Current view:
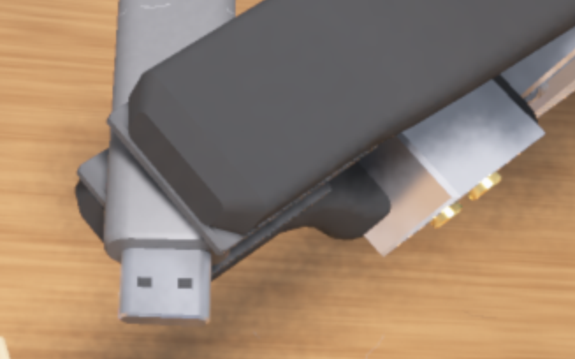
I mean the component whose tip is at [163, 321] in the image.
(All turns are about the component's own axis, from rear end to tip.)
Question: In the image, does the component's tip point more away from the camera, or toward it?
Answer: toward

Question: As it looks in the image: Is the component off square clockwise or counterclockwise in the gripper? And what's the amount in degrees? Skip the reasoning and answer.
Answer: 19 degrees counterclockwise

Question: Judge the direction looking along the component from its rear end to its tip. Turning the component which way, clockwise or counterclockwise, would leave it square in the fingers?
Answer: counterclockwise

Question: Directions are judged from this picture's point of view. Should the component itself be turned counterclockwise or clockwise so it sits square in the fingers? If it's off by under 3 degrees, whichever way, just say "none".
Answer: clockwise

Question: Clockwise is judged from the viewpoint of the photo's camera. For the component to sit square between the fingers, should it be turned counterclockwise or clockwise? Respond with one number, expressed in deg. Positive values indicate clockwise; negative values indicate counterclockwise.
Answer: 19
